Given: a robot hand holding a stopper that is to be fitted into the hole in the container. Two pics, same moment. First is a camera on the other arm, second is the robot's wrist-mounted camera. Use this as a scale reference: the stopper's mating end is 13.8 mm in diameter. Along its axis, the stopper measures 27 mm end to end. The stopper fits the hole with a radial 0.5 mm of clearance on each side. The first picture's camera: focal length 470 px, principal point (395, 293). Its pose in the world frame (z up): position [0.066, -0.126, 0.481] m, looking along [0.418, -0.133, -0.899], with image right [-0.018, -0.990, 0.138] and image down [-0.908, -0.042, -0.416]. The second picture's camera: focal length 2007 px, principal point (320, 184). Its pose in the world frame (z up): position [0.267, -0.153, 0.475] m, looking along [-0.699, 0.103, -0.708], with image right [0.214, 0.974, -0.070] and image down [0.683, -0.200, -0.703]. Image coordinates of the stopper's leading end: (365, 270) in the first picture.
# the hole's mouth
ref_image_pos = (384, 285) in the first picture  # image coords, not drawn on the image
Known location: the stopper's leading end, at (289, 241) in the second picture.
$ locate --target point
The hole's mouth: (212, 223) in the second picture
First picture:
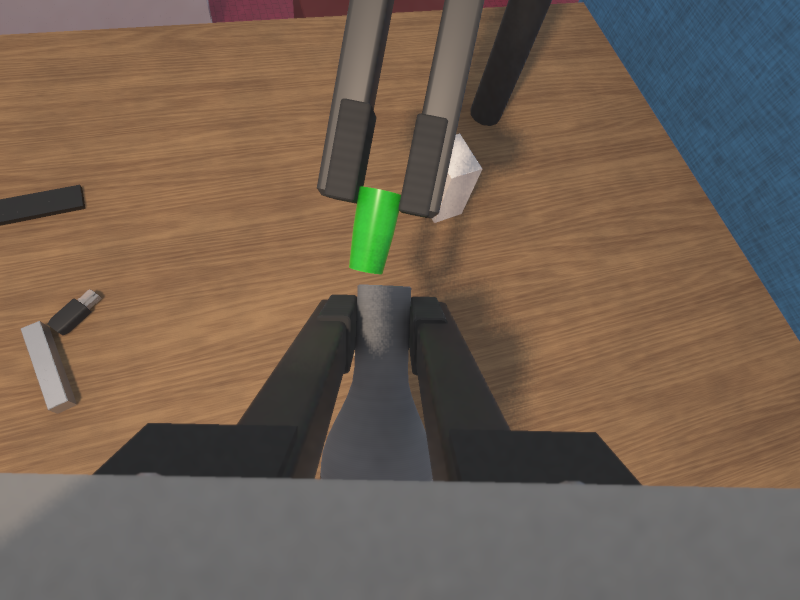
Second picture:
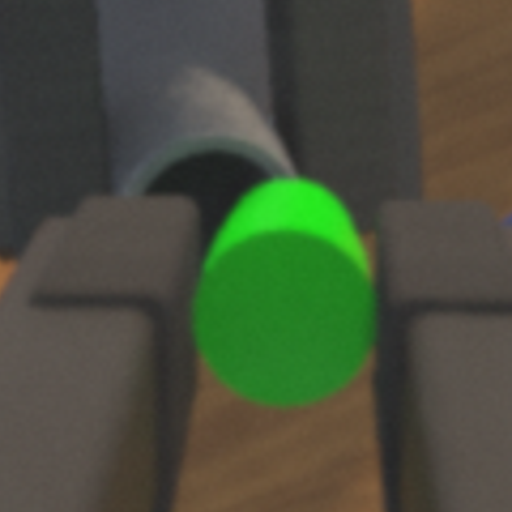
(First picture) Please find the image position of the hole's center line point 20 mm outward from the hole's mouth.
(387, 226)

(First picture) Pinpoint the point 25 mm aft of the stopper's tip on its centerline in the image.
(380, 196)

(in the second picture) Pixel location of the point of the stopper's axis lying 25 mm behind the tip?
(285, 312)

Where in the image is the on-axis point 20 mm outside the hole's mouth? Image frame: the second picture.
(239, 304)

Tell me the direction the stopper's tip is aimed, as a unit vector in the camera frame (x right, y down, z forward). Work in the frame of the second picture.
[0.00, -0.20, 0.98]

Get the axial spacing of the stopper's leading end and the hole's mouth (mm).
4.9 mm

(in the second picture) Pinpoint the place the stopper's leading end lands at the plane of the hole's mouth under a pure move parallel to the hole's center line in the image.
(281, 223)

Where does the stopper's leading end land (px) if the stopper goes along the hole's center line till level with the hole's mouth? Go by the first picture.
(365, 284)

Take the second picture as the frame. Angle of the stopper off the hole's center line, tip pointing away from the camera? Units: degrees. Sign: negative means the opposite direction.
10

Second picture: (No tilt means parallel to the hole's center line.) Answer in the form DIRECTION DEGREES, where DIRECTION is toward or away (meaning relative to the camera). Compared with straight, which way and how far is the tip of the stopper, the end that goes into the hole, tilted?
away 10

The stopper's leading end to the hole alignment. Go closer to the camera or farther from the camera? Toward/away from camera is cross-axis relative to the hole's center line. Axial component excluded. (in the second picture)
Closer

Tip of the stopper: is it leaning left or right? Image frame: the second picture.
Right.

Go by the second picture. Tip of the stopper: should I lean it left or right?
Left.

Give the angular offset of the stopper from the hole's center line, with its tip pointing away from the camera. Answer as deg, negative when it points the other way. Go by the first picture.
8

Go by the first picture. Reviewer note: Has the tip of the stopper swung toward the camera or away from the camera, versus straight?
The tip has swung 8° away from the camera.
